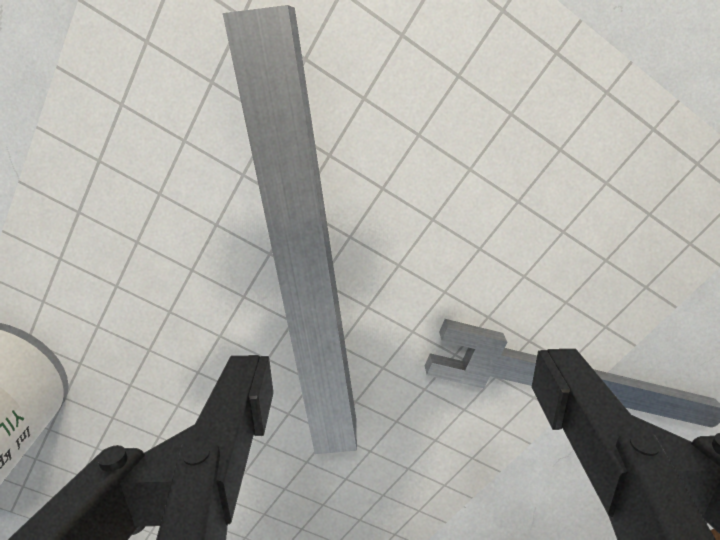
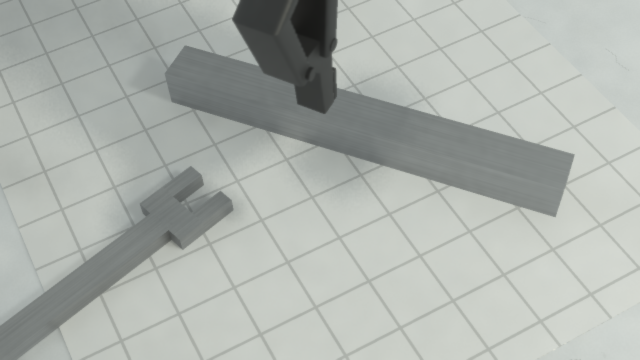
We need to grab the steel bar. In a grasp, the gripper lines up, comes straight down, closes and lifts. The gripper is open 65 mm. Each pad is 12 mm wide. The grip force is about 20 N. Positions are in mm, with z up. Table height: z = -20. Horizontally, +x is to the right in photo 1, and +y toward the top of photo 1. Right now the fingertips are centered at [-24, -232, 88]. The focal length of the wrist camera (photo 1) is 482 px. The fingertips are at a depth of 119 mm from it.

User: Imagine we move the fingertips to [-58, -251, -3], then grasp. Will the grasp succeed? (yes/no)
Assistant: yes
